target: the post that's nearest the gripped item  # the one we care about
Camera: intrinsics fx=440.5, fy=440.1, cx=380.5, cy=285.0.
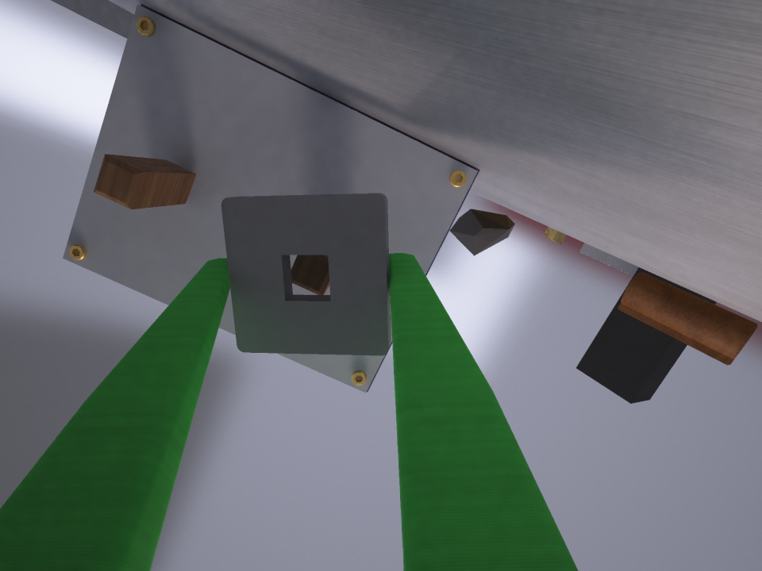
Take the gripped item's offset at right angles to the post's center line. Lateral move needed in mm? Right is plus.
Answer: -1.0 mm

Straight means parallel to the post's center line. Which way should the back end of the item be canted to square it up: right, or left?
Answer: It should be canted right.

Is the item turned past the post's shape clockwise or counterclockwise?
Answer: counterclockwise

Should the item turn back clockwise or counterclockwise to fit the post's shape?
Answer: clockwise
